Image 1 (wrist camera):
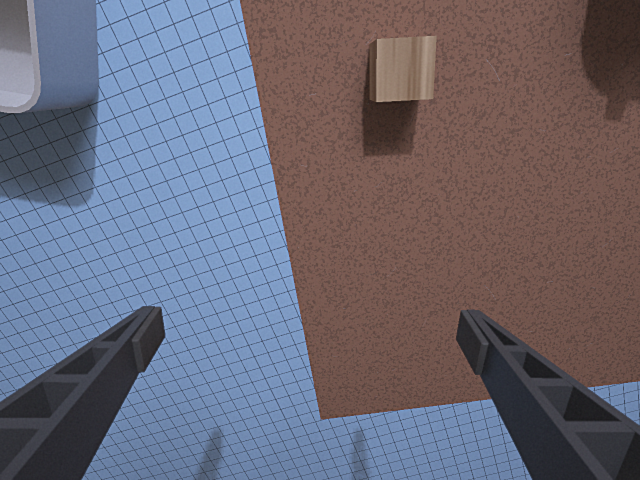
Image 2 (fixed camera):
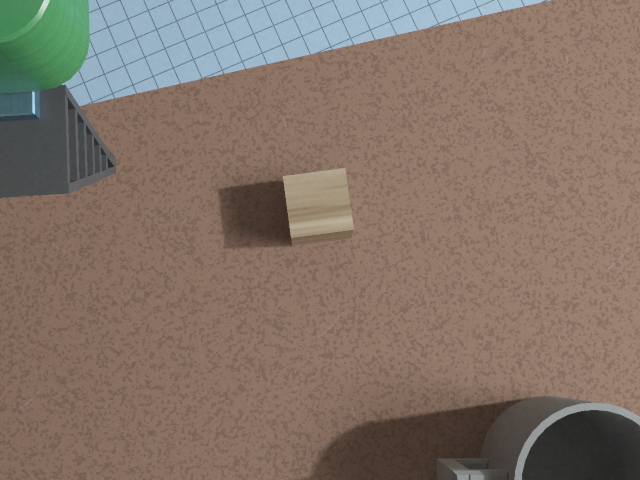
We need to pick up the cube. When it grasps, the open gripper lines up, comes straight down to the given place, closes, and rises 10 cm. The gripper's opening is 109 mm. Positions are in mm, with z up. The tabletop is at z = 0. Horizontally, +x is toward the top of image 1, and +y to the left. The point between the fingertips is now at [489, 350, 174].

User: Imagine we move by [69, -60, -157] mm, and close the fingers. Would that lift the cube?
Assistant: Yes
